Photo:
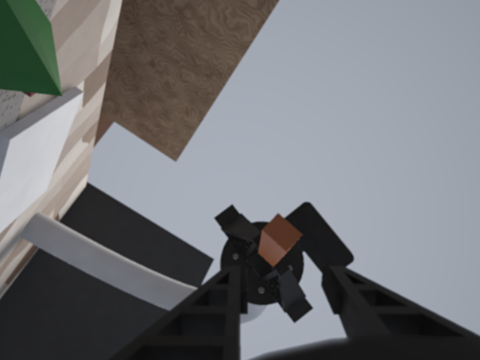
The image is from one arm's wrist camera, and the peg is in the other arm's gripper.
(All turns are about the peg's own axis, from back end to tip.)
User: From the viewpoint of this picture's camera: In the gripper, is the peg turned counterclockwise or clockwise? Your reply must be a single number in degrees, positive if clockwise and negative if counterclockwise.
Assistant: -9

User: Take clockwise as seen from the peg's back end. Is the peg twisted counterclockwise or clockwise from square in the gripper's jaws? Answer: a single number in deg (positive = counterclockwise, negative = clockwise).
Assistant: -9

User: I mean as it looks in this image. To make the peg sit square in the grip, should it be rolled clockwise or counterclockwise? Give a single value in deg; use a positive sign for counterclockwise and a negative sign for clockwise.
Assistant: -9

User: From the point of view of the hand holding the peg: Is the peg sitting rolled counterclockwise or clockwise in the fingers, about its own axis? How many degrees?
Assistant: Clockwise, 9°
